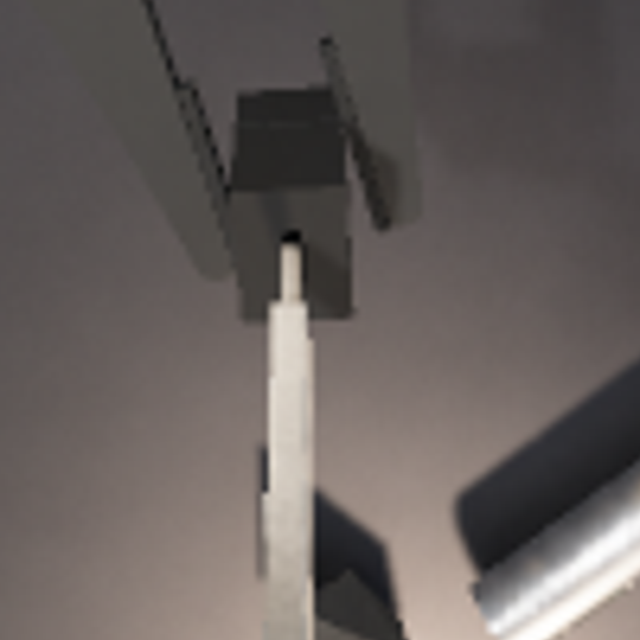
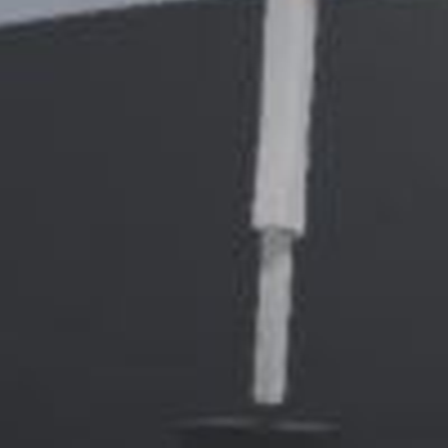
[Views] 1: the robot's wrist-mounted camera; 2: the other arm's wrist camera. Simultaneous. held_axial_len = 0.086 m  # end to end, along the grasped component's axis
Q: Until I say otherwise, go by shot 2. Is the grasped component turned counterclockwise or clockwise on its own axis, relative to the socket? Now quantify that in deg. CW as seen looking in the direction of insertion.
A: Unclear from this view: somewhere between 21° clockwise and 12° counterclockwise. I'd look again from closer, or from another side.
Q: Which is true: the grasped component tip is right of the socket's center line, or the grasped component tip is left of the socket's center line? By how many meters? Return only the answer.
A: 0.0000 m
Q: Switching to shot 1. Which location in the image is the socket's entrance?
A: (292, 256)
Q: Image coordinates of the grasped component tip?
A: (292, 265)
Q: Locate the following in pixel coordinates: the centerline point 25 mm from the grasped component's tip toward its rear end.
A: (290, 409)
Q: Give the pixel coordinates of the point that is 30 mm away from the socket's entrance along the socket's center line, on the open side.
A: (290, 432)
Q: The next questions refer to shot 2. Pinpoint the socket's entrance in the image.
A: (266, 424)
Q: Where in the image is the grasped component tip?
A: (268, 402)
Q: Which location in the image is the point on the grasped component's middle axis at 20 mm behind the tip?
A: (282, 158)
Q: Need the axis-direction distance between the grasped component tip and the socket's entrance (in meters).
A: 0.0018
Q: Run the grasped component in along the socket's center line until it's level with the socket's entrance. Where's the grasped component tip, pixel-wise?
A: (266, 424)
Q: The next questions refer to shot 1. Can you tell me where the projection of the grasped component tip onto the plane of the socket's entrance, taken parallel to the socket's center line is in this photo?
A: (292, 256)
